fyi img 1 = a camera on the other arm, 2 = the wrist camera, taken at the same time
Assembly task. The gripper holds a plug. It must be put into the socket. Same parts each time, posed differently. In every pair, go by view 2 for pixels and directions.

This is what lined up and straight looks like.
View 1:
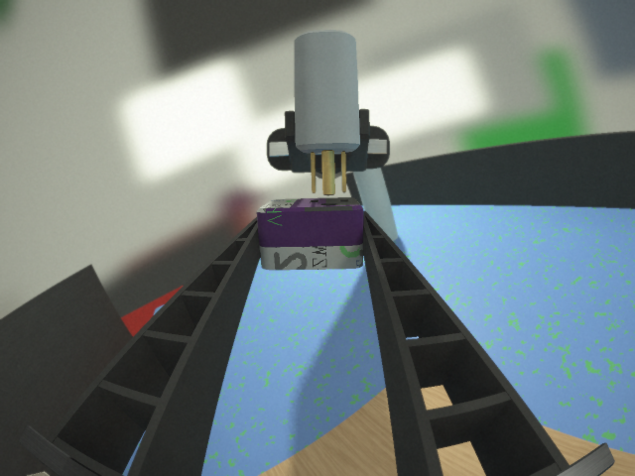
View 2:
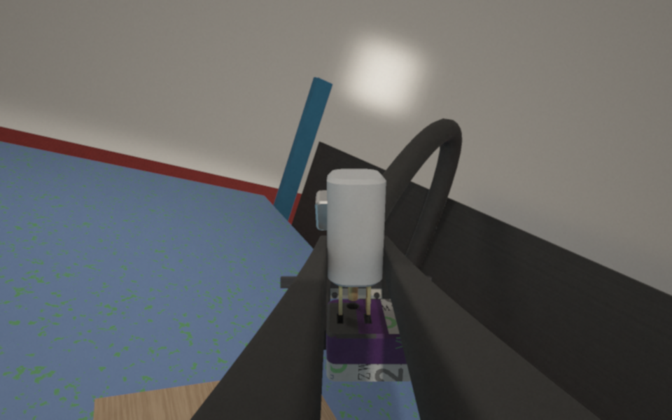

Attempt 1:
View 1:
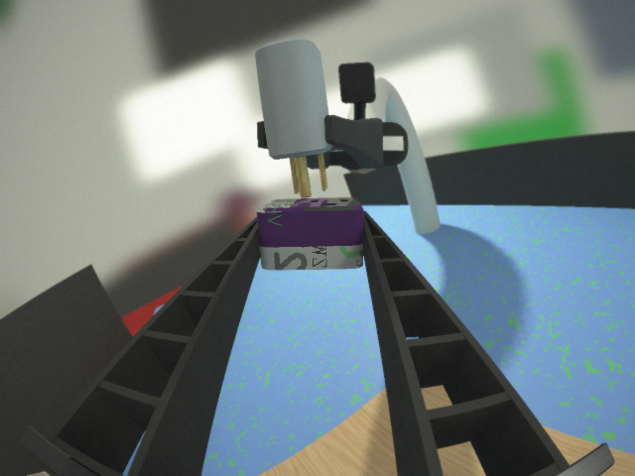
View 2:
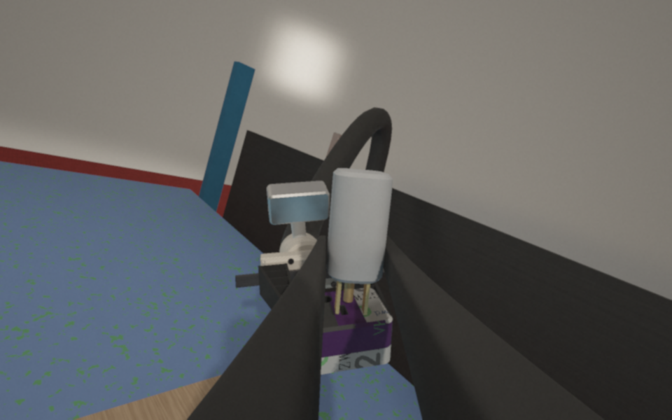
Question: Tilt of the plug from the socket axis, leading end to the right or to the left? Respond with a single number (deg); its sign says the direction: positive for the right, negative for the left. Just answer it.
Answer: -4

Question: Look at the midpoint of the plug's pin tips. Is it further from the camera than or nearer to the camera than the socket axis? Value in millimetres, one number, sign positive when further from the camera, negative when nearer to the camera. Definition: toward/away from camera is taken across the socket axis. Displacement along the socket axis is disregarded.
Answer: -5.4
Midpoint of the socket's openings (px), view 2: (328, 305)
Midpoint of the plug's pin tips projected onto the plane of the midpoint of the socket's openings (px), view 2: (349, 312)
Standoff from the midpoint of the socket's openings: 3.0 mm

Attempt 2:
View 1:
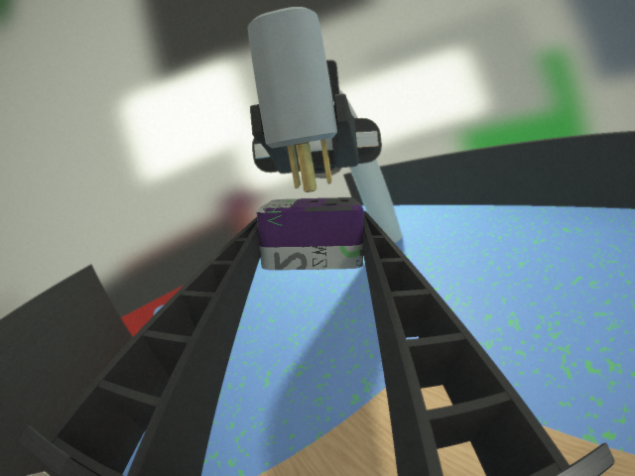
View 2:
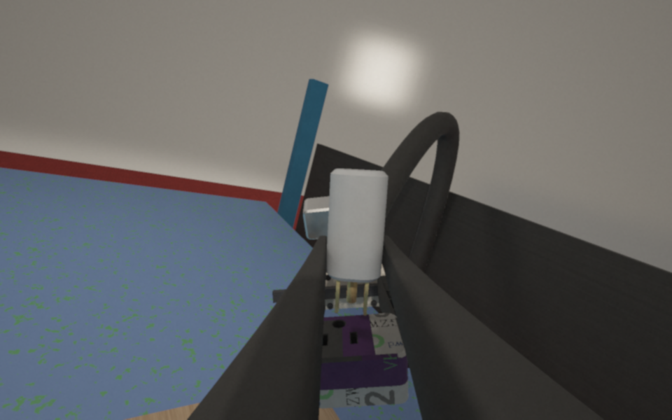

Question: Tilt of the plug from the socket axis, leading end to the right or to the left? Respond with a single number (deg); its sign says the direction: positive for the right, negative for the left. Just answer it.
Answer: -7

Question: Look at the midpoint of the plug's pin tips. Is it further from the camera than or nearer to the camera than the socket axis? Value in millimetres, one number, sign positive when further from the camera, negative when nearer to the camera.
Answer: +8.3
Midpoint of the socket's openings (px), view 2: (339, 331)
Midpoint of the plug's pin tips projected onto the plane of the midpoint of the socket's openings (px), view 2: (351, 319)
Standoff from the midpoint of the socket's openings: 6.9 mm

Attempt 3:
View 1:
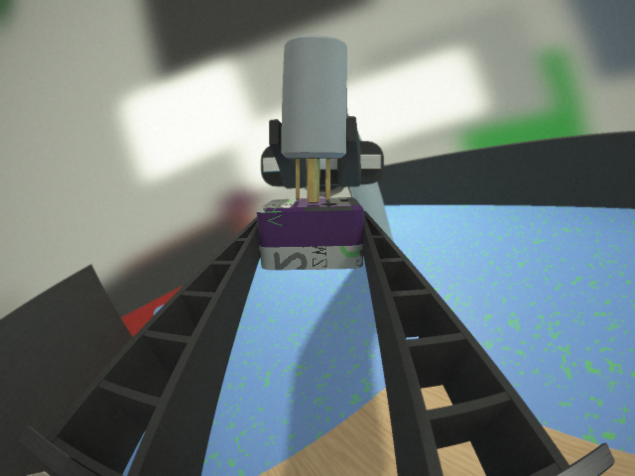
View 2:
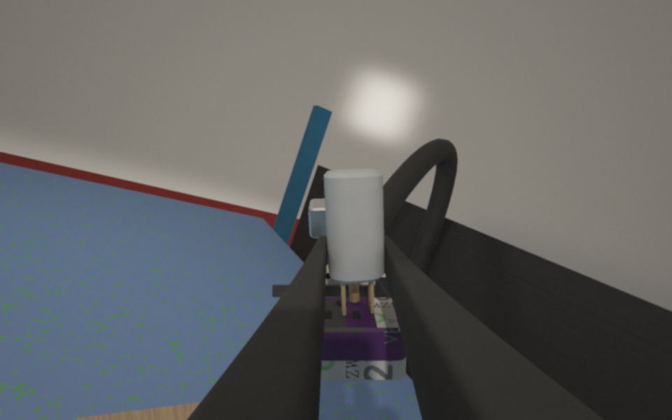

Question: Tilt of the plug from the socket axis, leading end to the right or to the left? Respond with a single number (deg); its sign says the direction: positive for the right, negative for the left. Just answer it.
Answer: +2

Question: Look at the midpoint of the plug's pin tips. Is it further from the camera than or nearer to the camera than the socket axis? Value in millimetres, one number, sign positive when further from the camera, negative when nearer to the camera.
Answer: +0.5
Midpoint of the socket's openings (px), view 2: (342, 308)
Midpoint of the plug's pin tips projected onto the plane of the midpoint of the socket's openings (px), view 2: (356, 308)
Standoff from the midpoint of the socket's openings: 0.9 mm
